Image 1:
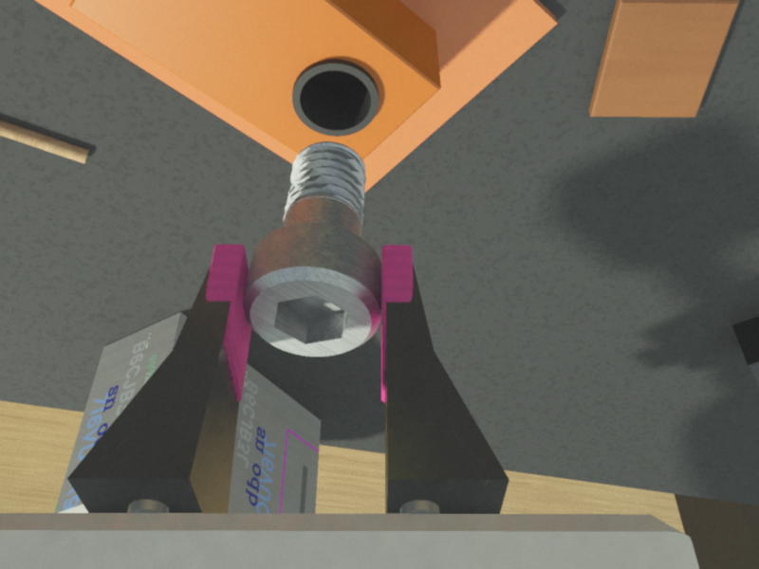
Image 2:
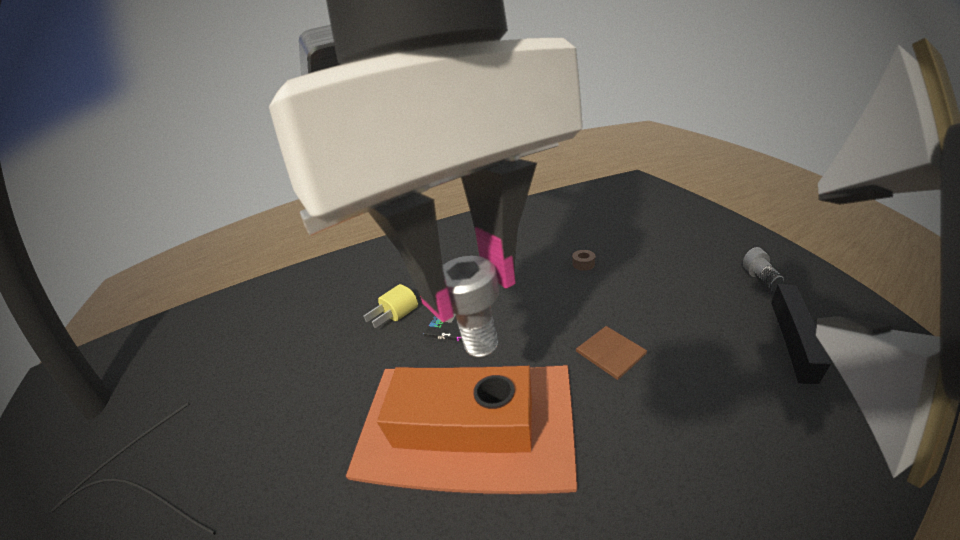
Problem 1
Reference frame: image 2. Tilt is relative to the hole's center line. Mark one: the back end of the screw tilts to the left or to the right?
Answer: left
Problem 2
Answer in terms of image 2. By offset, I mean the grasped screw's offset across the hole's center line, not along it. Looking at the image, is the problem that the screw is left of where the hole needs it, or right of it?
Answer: It's left of it.
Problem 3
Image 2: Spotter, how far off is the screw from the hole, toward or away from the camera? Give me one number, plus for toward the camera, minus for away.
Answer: -3 mm
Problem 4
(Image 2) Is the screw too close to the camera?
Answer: No.
